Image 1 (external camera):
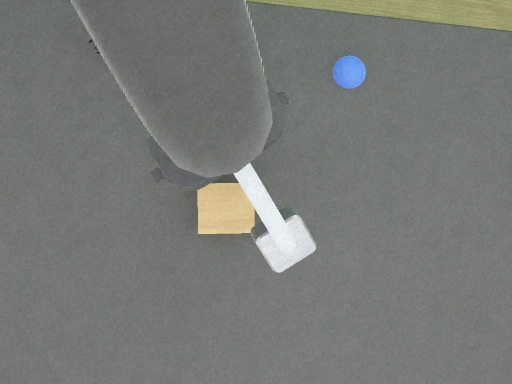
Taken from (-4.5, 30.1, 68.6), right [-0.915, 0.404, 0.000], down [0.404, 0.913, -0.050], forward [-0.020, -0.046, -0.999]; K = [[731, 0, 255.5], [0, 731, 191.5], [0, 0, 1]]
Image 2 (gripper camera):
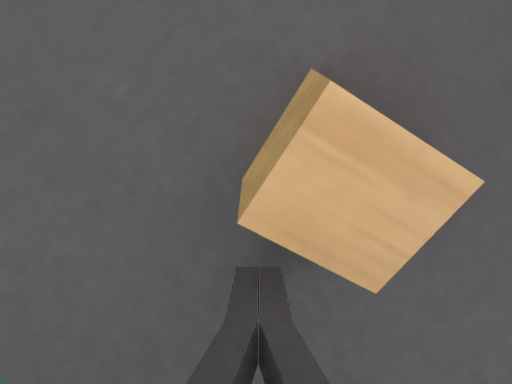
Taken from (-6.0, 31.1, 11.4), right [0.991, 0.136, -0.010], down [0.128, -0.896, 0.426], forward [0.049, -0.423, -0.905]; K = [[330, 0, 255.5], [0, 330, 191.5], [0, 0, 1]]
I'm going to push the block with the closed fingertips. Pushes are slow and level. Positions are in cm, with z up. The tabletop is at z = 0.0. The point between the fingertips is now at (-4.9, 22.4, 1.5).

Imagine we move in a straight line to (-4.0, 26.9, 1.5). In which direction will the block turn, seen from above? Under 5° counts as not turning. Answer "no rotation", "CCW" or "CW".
CW
